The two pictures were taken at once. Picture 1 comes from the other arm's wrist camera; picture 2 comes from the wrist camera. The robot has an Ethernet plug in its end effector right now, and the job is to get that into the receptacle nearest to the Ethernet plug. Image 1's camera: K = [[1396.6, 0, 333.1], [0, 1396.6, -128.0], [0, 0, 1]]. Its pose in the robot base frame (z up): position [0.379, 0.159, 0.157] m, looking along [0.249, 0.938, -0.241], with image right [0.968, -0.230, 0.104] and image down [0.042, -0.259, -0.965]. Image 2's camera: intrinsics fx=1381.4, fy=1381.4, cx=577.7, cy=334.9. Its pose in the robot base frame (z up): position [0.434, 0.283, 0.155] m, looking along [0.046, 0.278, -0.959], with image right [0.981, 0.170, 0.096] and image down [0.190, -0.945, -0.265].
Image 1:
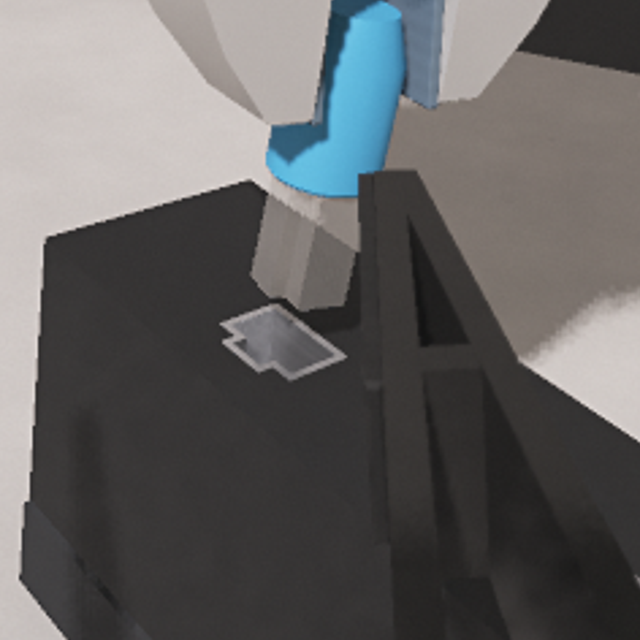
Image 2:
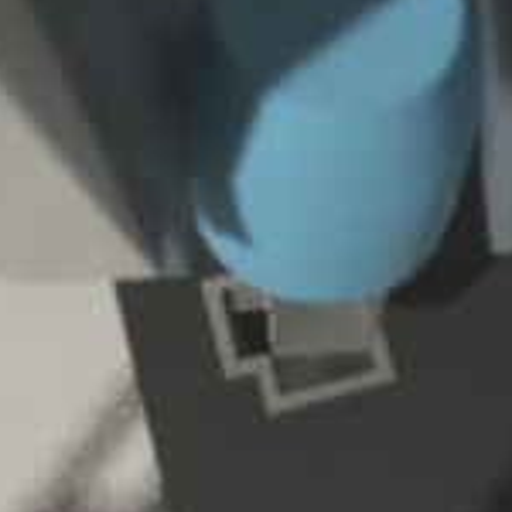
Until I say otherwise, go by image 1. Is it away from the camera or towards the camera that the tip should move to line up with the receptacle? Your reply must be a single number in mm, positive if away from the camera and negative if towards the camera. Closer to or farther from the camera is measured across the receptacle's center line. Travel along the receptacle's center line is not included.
-0.7
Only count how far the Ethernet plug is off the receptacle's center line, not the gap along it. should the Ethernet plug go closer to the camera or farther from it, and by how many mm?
closer to the camera, 0.7 mm
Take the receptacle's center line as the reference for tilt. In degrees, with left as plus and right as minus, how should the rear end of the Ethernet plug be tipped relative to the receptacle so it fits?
+6°
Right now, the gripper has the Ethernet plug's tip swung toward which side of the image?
Left
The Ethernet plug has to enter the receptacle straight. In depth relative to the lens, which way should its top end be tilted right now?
Toward the lens
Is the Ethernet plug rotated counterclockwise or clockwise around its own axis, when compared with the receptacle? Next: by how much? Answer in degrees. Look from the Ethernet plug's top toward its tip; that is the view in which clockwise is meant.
Clockwise, 11°
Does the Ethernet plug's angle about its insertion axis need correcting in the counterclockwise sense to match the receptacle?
Yes.
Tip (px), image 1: (298, 285)
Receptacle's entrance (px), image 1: (282, 340)
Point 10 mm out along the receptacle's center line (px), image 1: (290, 268)
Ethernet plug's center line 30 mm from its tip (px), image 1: (346, 59)
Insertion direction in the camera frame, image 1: [-0.10, 0.96, 0.24]
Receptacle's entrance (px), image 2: (307, 305)
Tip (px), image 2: (316, 272)
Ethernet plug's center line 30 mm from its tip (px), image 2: (333, 75)
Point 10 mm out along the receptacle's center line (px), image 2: (293, 261)
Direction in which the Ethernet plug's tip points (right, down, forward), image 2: [-0.20, 0.27, 0.94]
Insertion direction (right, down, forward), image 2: [-0.10, 0.27, 0.96]
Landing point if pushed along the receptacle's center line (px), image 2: (325, 303)
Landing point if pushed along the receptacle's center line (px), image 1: (292, 338)
